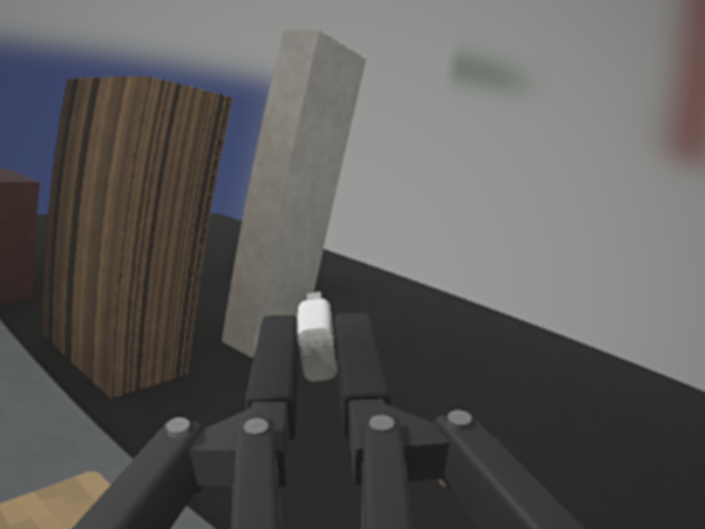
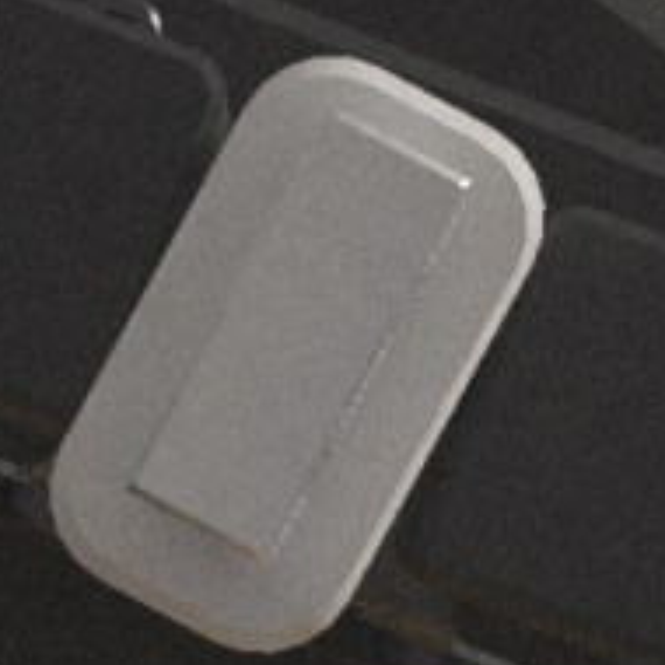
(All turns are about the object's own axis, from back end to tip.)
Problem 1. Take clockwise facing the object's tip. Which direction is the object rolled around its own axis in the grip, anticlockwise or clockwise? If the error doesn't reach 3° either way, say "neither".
clockwise

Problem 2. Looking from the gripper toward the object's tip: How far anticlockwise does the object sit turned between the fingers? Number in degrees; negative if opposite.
6.8
